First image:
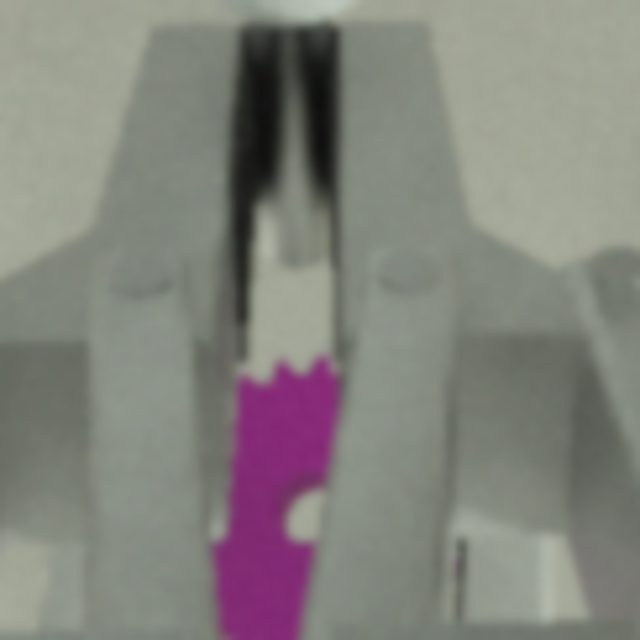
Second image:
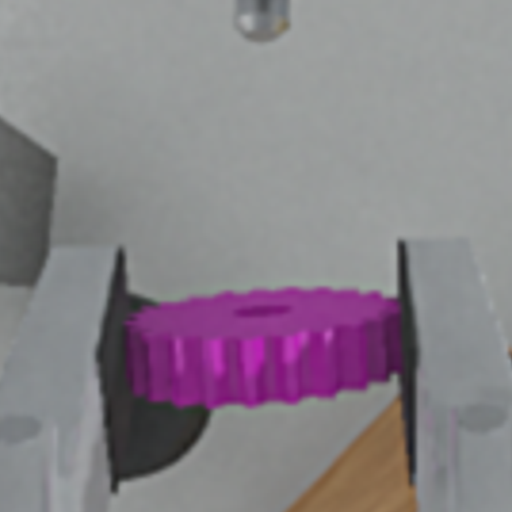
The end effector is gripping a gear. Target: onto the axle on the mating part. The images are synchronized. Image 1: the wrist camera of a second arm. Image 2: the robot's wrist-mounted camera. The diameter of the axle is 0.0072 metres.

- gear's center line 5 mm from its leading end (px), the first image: (317, 518)
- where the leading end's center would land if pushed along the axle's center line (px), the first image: (299, 254)
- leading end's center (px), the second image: (263, 310)
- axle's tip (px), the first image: (299, 254)
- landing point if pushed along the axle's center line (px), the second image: (262, 35)
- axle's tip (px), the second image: (262, 35)
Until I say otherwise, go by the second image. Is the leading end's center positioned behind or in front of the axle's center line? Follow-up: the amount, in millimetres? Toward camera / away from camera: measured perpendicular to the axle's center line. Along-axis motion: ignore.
0.0 mm
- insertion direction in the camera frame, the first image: [0.00, -0.77, -0.63]
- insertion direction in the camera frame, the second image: [-0.02, -0.97, 0.26]
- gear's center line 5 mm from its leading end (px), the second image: (265, 351)
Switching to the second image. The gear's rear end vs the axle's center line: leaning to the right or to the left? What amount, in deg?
4° right
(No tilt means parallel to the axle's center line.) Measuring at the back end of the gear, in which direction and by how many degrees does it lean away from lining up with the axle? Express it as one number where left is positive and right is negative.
-4°
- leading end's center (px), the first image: (310, 506)
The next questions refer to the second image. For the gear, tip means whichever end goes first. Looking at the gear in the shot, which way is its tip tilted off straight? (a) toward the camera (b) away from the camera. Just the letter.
a
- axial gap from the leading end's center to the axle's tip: 36.5 mm
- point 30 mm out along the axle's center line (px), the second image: (262, 259)
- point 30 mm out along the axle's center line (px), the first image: (308, 465)
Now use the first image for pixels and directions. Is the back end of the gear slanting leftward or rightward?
It slants rightward.
